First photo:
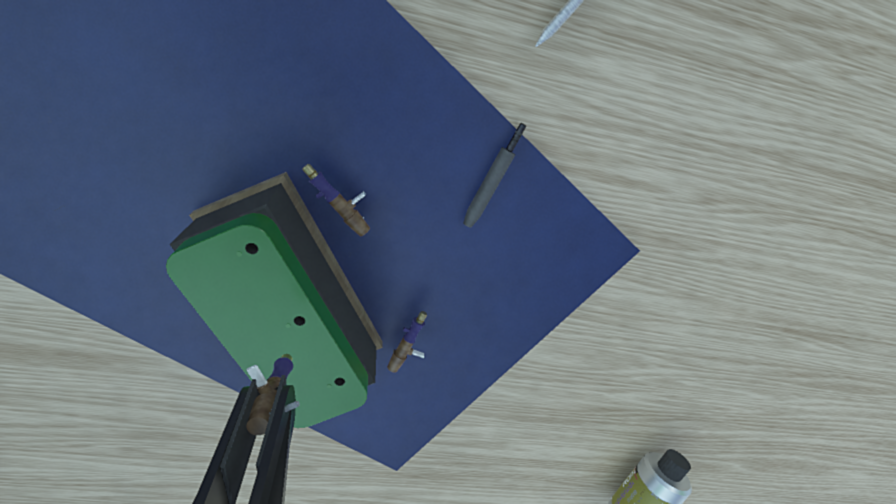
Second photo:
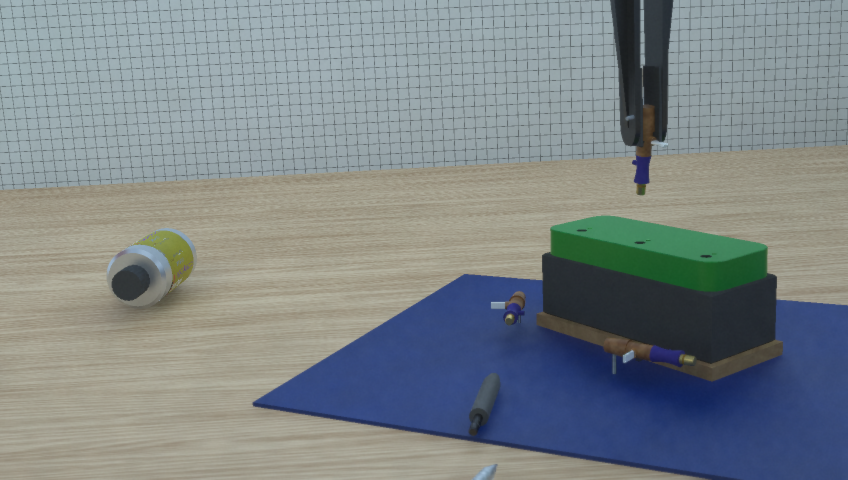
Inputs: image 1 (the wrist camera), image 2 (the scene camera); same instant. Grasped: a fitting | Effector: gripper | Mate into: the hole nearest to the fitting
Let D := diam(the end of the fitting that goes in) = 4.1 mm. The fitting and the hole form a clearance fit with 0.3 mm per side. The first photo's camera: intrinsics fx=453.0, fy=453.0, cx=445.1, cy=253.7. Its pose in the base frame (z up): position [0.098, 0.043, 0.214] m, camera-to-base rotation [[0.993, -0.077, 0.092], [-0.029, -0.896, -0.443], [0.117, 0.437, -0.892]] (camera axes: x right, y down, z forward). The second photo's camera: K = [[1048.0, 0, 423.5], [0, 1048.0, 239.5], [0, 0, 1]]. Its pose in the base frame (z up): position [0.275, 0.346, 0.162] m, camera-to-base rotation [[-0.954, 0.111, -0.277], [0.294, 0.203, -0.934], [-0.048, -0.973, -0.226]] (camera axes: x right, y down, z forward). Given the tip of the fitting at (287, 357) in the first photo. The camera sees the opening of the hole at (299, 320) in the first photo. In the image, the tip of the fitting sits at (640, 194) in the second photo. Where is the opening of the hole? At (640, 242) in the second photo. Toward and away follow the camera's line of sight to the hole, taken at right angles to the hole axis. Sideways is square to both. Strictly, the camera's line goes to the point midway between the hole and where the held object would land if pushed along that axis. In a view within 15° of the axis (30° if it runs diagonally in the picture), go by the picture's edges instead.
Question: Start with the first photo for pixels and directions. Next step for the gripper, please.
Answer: Tilt the fitting's back end 3.2 deg right and 8.6 deg away from the camera, pivoting on its tip. Move the fitting 0.5 mm right and 2.2 mm towards the camera. Then push it straight in.
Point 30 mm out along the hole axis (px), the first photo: (285, 368)
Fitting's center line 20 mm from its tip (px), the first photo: (274, 387)
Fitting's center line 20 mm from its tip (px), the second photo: (643, 151)
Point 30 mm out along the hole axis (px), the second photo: (640, 176)
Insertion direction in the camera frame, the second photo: [0.05, 0.97, 0.23]
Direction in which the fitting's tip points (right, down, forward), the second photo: [0.01, 0.93, 0.37]
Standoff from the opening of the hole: 21.7 mm
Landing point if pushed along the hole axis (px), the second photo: (640, 241)
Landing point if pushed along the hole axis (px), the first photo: (297, 324)
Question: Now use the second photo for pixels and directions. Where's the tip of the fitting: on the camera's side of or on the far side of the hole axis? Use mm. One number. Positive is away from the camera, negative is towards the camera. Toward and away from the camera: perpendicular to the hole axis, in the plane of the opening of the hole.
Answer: +2.2
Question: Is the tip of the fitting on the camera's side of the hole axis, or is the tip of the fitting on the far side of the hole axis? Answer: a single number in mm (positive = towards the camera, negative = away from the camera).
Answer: -2.2
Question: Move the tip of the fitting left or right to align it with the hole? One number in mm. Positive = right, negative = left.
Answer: -0.3
